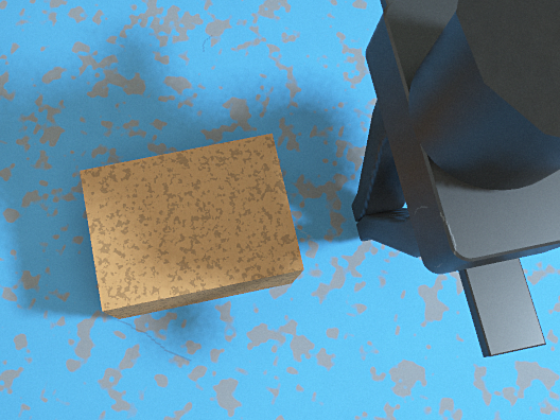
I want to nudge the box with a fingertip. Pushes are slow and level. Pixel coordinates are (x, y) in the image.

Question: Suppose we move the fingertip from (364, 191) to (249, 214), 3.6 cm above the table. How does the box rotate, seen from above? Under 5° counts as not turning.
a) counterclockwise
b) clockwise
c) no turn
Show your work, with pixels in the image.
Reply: In the image, it goes mostly left.
The center of mass is at (192, 230). Projected to the push's height, it's at (191, 225).
The push's line passes through the center of mass.
Pushing left, through the center of mass, slides it with almost no turn.
Answer: c
